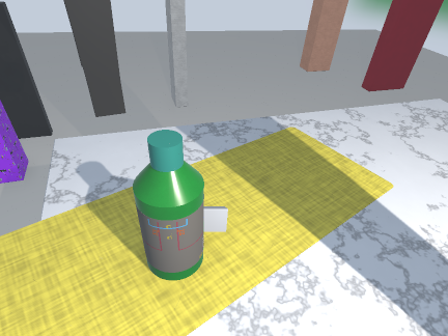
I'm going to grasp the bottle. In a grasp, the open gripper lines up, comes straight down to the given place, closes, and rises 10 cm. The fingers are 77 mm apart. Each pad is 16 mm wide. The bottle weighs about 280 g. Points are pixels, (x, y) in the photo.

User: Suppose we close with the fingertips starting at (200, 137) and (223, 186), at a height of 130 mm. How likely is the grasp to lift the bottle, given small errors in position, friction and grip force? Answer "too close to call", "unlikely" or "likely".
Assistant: unlikely
